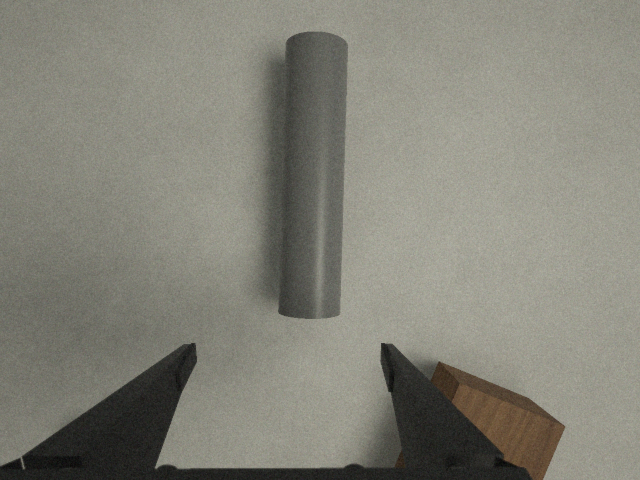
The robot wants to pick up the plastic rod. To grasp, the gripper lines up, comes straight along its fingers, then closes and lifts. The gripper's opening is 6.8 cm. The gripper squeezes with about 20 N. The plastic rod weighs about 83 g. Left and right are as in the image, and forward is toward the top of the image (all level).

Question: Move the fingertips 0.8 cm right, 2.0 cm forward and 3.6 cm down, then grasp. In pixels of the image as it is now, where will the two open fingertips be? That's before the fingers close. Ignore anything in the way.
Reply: (236, 284) and (384, 284)

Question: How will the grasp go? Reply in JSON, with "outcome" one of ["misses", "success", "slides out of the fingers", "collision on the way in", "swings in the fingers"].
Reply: {"outcome": "slides out of the fingers"}

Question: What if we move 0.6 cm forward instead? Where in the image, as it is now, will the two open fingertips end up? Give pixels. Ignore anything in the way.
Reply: (197, 335) and (381, 335)

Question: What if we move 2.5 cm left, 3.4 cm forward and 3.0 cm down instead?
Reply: (160, 254) and (314, 254)

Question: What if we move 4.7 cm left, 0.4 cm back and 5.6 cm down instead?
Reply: (134, 328) and (269, 328)

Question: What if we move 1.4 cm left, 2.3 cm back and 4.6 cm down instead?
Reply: (196, 371) and (337, 371)
